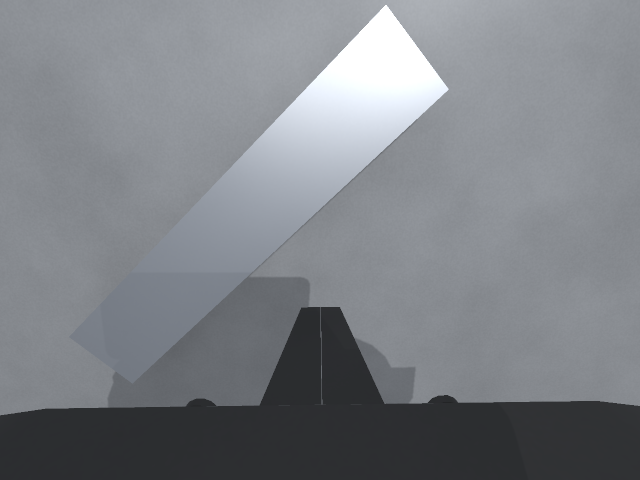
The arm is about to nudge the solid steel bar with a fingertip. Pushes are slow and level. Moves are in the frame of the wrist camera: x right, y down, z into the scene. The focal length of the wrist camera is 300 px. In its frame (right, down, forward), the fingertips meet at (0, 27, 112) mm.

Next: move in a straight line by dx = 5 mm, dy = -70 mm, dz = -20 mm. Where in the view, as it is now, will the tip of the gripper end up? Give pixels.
(335, 98)

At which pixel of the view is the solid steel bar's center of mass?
(242, 222)

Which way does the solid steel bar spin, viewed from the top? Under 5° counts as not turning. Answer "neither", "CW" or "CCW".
CCW

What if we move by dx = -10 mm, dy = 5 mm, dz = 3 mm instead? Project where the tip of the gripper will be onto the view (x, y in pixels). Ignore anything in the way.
(295, 323)
